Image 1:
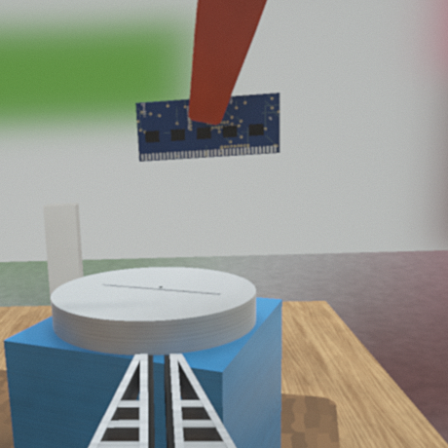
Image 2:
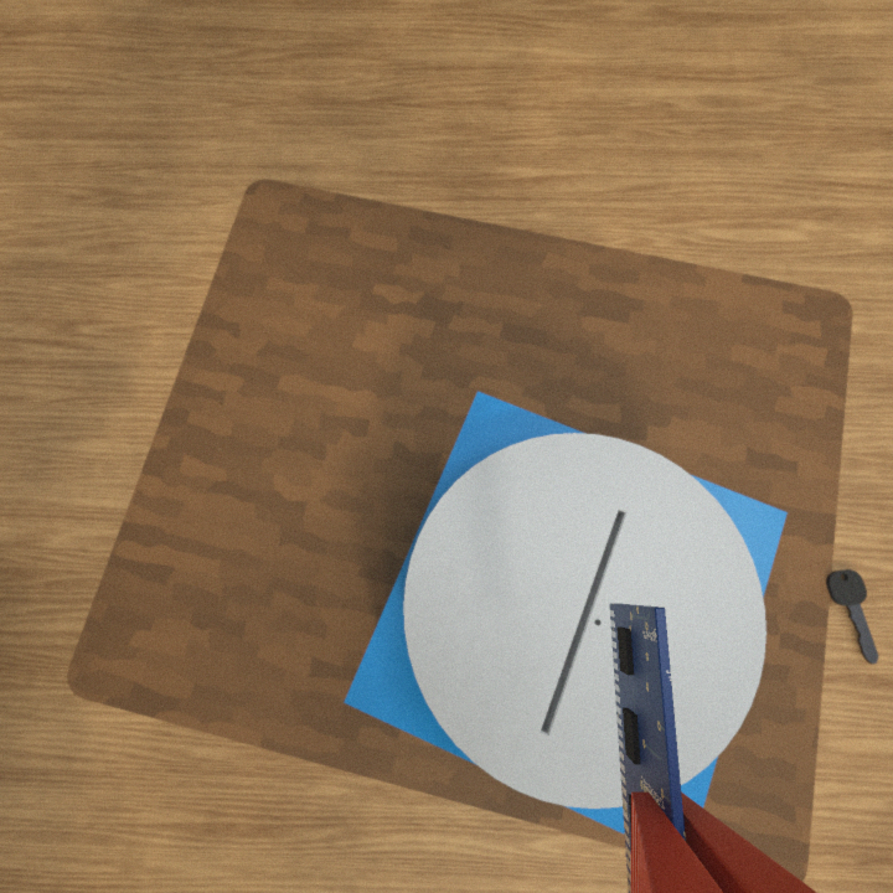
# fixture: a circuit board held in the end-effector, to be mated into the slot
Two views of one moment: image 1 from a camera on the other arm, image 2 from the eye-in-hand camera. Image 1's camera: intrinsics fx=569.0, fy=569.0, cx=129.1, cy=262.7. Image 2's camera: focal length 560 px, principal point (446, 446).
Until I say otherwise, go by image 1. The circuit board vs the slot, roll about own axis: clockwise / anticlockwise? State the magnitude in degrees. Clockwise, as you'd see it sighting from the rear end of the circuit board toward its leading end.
Anticlockwise, 23°
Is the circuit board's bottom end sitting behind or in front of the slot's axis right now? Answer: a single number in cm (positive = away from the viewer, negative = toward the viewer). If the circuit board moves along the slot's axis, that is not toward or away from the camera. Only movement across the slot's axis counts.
-1.02
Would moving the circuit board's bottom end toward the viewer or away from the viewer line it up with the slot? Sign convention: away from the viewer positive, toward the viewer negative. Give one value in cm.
+1.02
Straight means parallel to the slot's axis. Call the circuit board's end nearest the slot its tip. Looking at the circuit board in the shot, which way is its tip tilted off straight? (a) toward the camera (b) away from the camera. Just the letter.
b
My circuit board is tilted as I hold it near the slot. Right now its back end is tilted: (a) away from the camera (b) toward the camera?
b
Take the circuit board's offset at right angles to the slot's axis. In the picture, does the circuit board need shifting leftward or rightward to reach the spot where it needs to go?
It needs shifting leftward.
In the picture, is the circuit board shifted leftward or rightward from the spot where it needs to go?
It's shifted rightward.
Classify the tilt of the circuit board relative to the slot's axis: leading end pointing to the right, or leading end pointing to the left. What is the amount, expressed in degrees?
Right, 1°
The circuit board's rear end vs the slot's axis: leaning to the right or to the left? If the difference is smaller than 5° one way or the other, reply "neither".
neither
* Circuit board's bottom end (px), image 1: (208, 157)
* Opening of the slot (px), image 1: (157, 289)
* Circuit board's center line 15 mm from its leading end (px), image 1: (207, 129)
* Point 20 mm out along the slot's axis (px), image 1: (156, 256)
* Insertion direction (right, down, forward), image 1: [0.05, 0.98, 0.21]
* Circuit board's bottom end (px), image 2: (627, 811)
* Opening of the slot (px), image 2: (584, 616)
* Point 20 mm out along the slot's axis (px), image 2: (599, 621)
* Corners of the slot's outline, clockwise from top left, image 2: (618, 512), (624, 514), (548, 730), (542, 727)
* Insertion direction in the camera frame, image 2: [0.02, 0.23, 0.97]
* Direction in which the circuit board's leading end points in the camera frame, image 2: [0.06, 0.25, 0.97]
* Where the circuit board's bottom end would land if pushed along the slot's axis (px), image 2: (557, 716)
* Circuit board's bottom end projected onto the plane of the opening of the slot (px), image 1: (211, 292)
